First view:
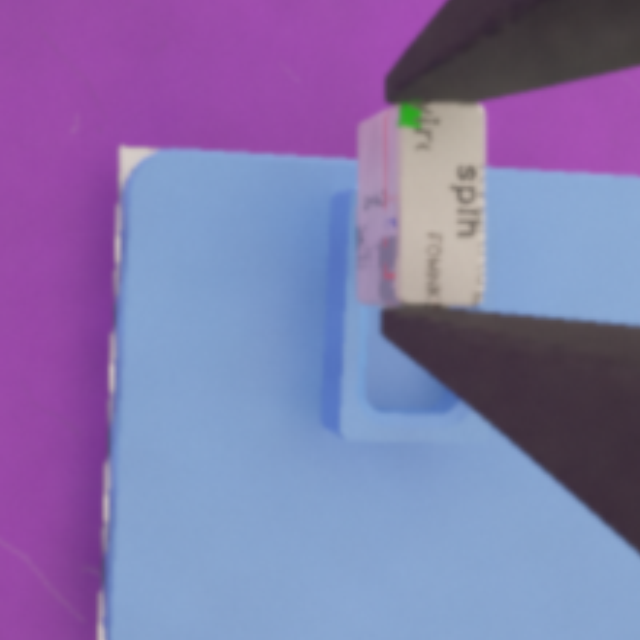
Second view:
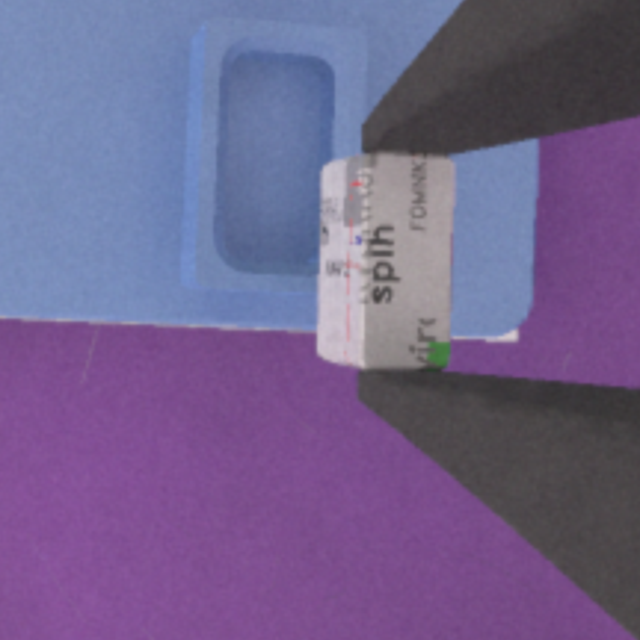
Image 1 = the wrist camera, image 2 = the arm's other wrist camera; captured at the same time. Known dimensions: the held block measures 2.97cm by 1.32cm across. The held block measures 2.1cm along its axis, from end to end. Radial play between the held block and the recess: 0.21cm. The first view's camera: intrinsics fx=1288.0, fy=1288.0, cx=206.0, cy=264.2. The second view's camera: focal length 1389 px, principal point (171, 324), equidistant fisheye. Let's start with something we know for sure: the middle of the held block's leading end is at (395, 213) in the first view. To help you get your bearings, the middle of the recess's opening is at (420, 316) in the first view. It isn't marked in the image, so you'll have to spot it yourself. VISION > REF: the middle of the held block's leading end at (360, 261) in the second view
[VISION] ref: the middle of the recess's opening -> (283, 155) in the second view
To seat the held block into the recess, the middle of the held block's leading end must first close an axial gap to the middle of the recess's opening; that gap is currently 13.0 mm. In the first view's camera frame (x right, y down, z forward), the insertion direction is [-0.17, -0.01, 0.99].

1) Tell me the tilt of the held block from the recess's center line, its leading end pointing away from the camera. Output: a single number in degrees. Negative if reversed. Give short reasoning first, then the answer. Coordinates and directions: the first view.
Leading end at (395, 213)
20 mm back along its center line: (438, 204)
If it were straight, that would be at (438, 209)
The difference has a component of 0.3 px towards the camera
At about 6.6 px/mm, that's 0.3 / 6.6 = 0.0 mm
Its rear end leans asin(0.0 / 20) = 0° that way
Answer: 0
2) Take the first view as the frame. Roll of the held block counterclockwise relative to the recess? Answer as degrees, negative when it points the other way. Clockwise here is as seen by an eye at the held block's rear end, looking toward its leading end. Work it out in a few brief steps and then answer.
Across its leading end, its midline runs from (394, 302) to (396, 124)
Matched to the recess, that would run from (392, 302) to (398, 124)
So it's rolled about 1° counterclockwise
Answer: 1
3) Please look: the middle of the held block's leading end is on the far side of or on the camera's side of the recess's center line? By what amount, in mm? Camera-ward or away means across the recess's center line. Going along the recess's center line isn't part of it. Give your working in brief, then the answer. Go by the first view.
The first view: leading end at (395, 213), recess at (420, 316)
The second view: leading end at (360, 261), recess at (283, 155)
Let g be the gap along the axis, d the offset away from the first view's camera, and s the offset downward in the first view
s ≈ -16.9 mm
In the first view it looks -6.2 mm out along the axis: 0.33 g + 0.94 d + 0.11 s = -6.2
In the second view it looks 4.1 mm out along the axis: 0.27 g - 0.86 d + 0.43 s = 4.1
Solving: g = 12.9 mm, d = -9.2 mm
Answer: Camera's side, 9.2 mm
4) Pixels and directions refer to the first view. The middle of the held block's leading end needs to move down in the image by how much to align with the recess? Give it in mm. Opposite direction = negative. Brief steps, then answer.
Leading end at (395, 213), recess at (420, 316)
Gap along the axis ≈ 13.0 mm
Pushed straight in, it lands at (371, 215)
Its miss has a component of 99.1 px up in the image
Scale that way ≈ 5.86 px/mm
Offset = 99.1 / 5.86 = 16.9 mm
Answer: 16.9
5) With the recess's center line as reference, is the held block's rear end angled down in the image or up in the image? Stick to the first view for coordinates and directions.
Up
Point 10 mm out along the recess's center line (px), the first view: (440, 319)
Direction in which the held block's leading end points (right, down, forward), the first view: [-0.17, 0.03, 0.99]
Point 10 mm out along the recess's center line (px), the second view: (299, 148)
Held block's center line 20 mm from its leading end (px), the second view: (405, 261)
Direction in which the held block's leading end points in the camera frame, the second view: [-0.17, -0.04, 0.98]
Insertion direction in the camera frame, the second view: [-0.17, -0.01, 0.99]
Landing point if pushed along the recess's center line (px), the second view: (336, 264)
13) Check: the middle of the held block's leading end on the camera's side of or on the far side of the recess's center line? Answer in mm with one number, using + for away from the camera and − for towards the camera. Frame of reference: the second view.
3.7
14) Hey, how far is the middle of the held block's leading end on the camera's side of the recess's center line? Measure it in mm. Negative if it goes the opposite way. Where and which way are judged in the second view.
-3.7
